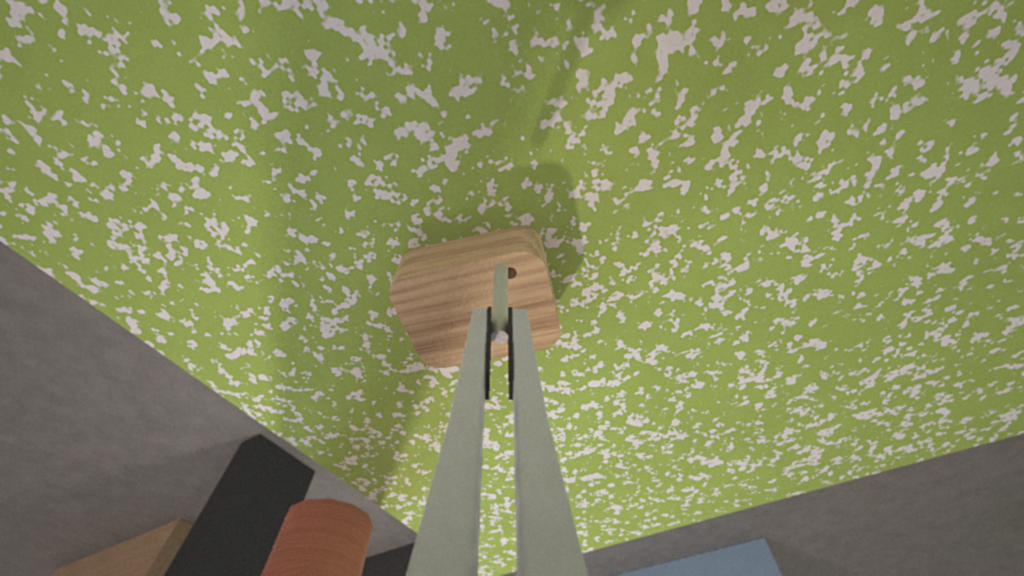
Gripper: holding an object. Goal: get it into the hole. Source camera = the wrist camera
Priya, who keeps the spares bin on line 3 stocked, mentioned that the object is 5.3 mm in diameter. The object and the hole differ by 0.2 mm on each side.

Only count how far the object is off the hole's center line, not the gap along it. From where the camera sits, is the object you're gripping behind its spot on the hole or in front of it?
In front
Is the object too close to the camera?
Yes.
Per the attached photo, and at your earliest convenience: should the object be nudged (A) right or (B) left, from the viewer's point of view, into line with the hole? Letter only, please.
A
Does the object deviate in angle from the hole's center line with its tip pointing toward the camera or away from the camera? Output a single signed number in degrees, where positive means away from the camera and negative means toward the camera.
0
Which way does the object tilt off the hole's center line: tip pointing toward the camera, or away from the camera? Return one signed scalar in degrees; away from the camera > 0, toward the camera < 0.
0
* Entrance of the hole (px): (510,273)
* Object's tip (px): (501,268)
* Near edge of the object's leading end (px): (501,262)
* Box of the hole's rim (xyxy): [503, 267, 516, 278]
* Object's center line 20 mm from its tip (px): (500,298)
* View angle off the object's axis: 32°
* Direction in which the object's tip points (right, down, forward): [-0.01, -0.56, 0.83]
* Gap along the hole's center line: 8.6 mm
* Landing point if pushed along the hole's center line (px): (501,257)
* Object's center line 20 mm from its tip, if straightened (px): (500,298)
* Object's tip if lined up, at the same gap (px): (510,284)
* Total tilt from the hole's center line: 0°
